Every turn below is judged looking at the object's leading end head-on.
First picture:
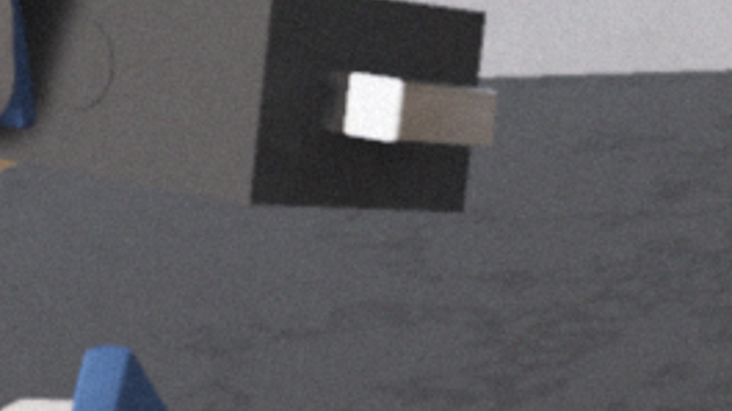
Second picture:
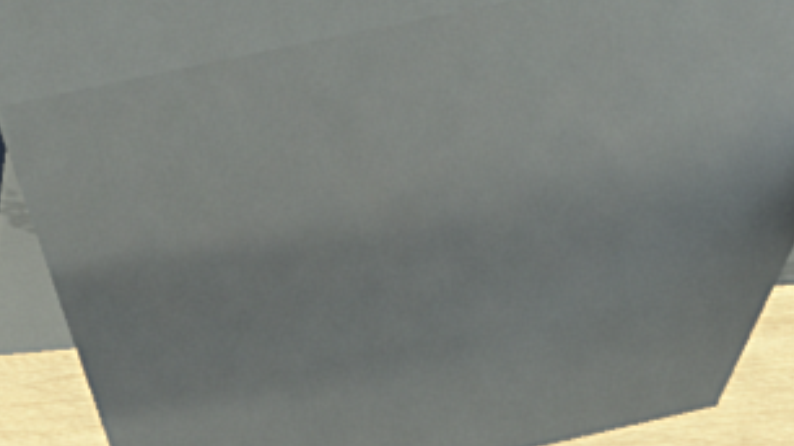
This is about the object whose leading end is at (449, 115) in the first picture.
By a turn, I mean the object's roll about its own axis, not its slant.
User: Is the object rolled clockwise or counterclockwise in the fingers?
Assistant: Clockwise
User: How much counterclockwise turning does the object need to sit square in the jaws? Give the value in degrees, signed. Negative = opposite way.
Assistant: 15.7
